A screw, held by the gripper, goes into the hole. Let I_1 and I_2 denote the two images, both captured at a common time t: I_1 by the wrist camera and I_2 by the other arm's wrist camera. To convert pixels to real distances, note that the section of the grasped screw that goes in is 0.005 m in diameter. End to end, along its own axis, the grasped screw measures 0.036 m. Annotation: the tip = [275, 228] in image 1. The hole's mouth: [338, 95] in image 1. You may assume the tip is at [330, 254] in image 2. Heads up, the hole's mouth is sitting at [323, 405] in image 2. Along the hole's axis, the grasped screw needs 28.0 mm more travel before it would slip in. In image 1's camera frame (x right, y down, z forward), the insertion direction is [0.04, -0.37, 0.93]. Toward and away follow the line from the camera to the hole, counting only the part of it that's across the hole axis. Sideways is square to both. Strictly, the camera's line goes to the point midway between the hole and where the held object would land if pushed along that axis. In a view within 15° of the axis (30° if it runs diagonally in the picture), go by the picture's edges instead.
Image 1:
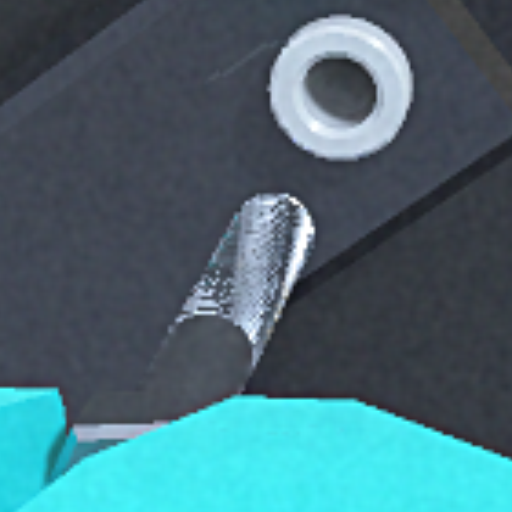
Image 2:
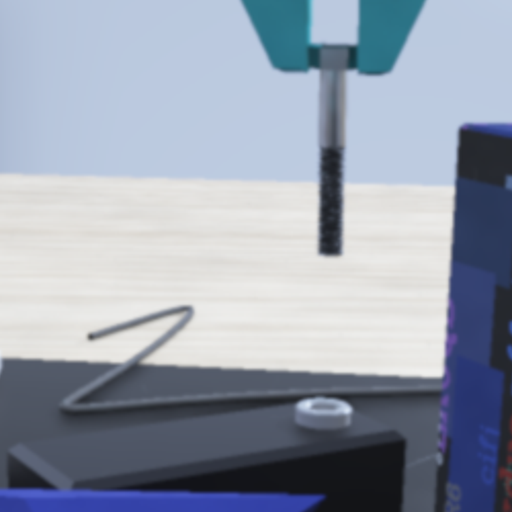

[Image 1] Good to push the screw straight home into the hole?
Yes. It's lined up and straight, so push it straight in.
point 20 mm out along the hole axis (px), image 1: [294, 186]
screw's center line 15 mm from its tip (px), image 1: [224, 324]
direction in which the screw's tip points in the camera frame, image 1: [0.06, -0.38, 0.92]
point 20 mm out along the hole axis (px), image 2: [327, 298]
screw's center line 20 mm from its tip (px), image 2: [332, 140]
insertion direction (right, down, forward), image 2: [-0.05, 0.96, 0.27]
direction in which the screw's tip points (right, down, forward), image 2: [-0.03, 0.96, 0.28]
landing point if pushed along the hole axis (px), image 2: [323, 405]
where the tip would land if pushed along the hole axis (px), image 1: [339, 95]
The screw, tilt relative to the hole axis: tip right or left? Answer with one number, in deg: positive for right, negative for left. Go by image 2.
1.3
